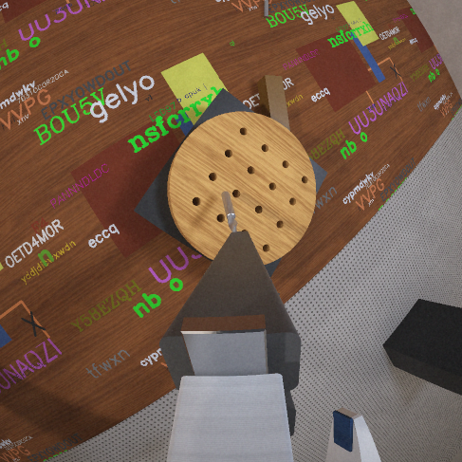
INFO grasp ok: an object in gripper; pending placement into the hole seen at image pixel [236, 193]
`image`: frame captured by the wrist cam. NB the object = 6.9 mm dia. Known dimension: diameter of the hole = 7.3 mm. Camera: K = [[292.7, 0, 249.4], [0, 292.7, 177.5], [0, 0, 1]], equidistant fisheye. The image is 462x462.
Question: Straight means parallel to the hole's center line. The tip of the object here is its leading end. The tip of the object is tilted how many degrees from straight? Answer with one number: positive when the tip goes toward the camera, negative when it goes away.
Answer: -13°
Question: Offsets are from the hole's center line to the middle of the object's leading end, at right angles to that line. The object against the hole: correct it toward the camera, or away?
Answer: away
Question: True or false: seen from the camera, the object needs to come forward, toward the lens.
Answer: False
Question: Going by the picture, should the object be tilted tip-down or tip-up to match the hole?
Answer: tip-down
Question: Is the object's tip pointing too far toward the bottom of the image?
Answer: No
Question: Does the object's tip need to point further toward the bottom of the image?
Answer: Yes
